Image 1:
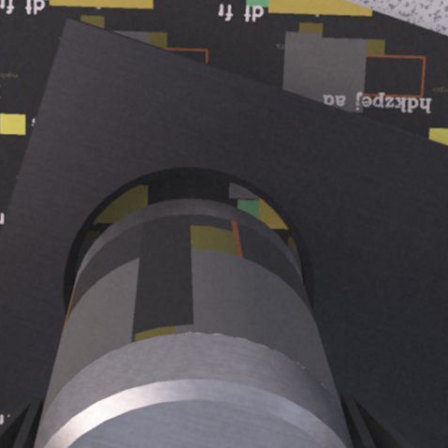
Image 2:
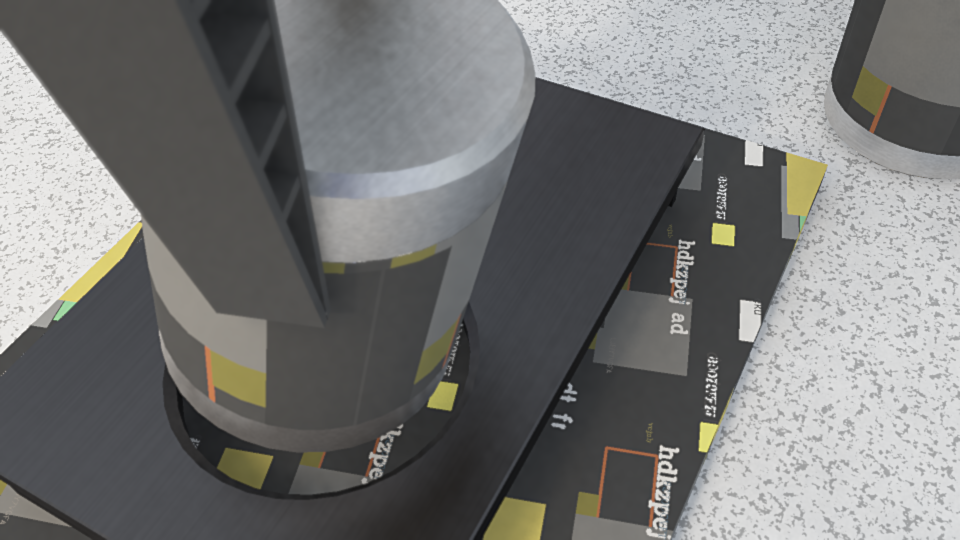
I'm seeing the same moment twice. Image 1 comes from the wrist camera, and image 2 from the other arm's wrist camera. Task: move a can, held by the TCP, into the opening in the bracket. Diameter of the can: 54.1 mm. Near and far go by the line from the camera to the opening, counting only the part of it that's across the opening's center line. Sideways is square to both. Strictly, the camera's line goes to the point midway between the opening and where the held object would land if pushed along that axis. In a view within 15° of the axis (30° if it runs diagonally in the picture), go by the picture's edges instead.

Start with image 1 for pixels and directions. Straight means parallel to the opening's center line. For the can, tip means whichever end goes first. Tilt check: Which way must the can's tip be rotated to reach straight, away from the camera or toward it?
The tip must be rotated 14° away from the camera.
